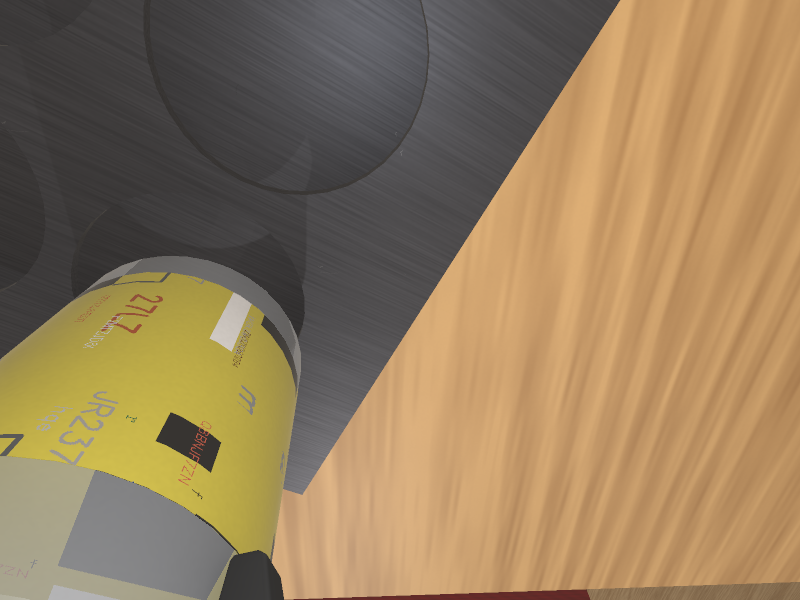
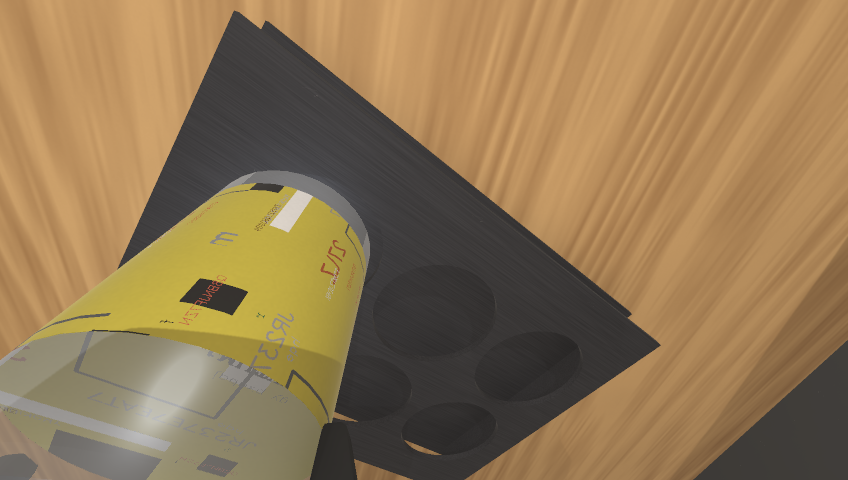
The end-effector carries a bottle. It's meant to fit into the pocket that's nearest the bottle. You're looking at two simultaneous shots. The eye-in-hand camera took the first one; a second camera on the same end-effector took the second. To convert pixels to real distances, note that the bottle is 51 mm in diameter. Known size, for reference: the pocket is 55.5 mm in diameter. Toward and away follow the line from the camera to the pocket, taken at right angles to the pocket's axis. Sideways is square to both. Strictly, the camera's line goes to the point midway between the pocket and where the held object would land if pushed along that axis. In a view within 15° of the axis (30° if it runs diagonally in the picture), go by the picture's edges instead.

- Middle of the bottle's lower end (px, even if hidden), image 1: (191, 356)
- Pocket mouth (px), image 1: (191, 302)
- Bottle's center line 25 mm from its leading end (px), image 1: (153, 424)
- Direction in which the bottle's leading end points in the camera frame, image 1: [-0.10, -0.41, 0.91]
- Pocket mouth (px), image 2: (309, 244)
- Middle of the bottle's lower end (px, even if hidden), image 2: (294, 241)
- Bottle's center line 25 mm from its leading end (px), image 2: (263, 291)
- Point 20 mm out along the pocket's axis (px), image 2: (294, 274)
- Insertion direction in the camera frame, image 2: [-0.06, -0.47, 0.88]
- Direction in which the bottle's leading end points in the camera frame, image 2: [-0.01, -0.53, 0.85]
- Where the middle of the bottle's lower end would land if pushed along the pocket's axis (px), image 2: (304, 225)
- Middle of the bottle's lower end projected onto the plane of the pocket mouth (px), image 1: (206, 328)

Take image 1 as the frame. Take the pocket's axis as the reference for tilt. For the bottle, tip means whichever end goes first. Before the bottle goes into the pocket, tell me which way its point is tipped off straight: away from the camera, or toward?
Away

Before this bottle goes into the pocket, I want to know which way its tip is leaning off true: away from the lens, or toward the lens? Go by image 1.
Away from the lens

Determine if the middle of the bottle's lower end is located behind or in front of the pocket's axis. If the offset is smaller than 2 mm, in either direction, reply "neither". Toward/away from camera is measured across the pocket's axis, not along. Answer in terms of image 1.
Behind

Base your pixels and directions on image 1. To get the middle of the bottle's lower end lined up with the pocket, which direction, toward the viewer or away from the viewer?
Toward
